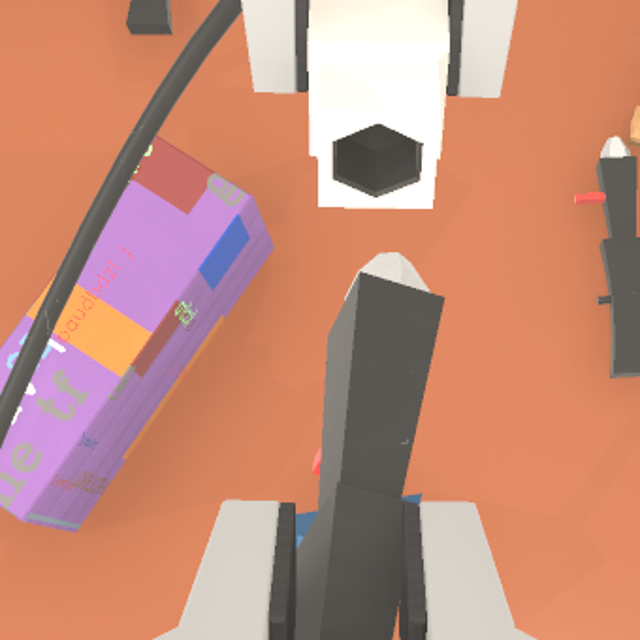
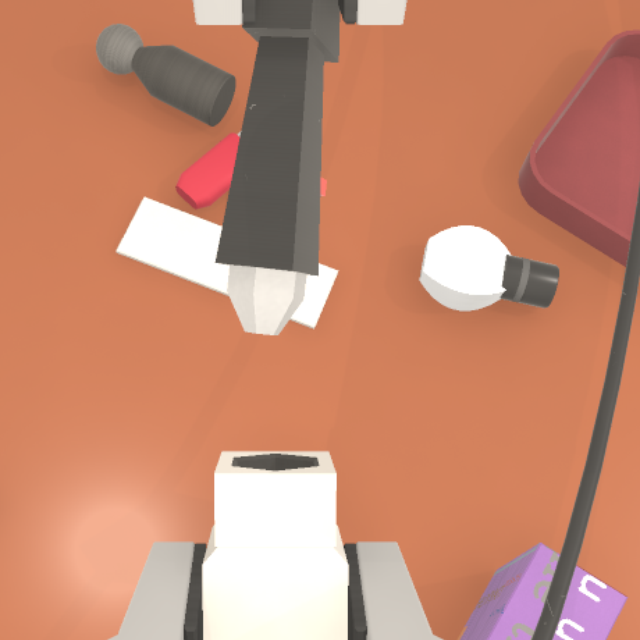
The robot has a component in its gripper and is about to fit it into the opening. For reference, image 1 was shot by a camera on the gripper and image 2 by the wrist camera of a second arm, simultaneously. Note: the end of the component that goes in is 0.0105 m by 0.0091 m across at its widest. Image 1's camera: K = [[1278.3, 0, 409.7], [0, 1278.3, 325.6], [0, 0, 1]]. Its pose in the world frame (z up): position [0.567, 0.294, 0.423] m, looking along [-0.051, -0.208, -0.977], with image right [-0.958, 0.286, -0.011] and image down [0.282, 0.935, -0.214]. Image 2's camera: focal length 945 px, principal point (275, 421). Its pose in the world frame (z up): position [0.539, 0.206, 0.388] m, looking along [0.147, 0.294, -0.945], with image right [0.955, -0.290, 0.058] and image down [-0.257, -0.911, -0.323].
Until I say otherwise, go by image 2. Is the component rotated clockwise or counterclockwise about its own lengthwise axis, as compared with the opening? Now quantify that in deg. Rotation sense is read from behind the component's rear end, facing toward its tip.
clockwise, 17.0°
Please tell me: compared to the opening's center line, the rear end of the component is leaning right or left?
right
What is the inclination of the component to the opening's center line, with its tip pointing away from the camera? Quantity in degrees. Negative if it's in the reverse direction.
0.1
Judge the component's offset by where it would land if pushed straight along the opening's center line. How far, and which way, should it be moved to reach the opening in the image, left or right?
1.8 mm right
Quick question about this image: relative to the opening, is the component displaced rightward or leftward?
It's displaced leftward.
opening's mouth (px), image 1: (377, 161)
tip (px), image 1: (392, 263)
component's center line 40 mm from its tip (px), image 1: (352, 555)
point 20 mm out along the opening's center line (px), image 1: (377, 278)
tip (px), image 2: (261, 333)
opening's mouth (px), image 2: (275, 461)
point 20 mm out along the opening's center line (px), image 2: (275, 312)
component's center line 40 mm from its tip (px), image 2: (295, 19)
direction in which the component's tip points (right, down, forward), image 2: [-0.11, 0.98, 0.13]
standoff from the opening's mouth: 17.2 mm
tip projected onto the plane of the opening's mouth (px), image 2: (261, 461)
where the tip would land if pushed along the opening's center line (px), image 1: (391, 164)
